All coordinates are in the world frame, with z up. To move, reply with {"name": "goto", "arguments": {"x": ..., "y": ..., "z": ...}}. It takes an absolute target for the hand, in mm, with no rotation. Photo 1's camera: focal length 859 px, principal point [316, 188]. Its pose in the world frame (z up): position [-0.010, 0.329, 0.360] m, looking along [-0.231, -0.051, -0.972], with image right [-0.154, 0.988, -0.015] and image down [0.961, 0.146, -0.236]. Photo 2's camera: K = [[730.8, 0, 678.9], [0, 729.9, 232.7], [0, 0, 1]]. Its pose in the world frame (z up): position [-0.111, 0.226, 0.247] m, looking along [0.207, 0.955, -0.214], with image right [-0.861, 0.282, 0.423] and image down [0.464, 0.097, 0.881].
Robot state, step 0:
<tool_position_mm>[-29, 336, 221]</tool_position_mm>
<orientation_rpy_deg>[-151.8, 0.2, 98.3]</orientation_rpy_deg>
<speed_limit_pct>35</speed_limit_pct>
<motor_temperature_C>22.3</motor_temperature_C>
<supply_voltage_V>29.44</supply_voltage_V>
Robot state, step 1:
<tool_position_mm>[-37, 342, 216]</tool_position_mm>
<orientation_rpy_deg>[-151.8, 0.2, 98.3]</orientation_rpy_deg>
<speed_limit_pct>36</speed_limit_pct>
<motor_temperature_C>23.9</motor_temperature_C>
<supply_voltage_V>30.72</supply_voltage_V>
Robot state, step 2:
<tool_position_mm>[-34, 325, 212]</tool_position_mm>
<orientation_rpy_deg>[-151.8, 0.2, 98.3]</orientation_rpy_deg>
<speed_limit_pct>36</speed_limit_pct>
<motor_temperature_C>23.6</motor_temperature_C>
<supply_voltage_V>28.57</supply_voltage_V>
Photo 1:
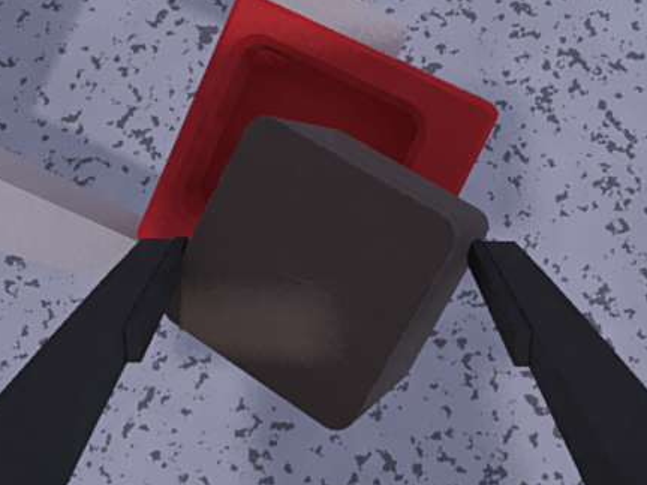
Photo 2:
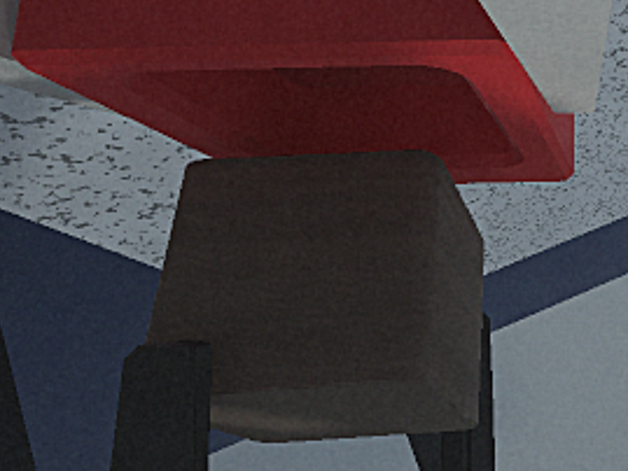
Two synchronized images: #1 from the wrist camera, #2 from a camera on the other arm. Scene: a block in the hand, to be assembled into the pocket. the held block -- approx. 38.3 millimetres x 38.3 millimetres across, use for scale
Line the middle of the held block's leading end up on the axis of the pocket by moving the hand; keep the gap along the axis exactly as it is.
{"name": "goto", "arguments": {"x": -48, "y": 308, "z": 216}}
